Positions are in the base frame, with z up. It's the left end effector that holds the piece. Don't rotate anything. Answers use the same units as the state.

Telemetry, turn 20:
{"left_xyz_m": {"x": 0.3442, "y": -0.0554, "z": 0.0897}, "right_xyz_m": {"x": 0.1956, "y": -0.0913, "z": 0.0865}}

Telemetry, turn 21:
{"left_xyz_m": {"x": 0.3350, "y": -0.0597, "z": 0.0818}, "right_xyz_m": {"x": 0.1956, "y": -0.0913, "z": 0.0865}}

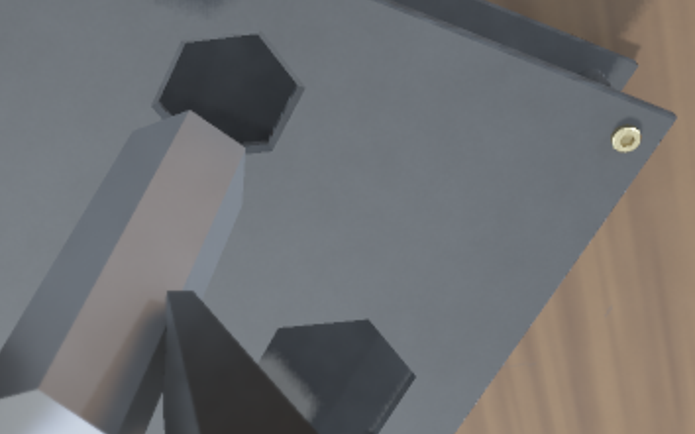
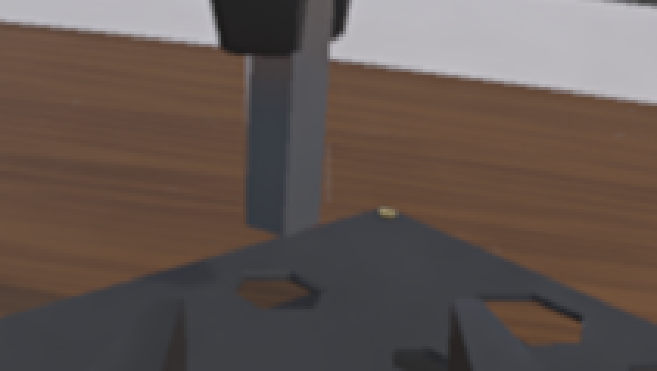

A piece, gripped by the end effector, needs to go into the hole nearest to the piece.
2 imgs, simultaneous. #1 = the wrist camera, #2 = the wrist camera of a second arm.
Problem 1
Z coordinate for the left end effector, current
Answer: 0.0818 m
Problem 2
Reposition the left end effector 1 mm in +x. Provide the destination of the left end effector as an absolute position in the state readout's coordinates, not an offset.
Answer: {"x": 0.3360, "y": -0.0597, "z": 0.0818}
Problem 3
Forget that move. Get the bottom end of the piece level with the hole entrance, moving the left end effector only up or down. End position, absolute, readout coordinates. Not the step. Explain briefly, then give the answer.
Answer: Now at {"x": 0.3350, "y": -0.0597, "z": 0.0818}
Move by {"x": 0.0000, "y": 0.0000, "z": -0.0209}
x: 0.3350 + 0.0000 = 0.3350
y: -0.0597 + 0.0000 = -0.0597
z: 0.0818 - 0.0209 = 0.0609
Final answer: {"x": 0.3350, "y": -0.0597, "z": 0.0609}
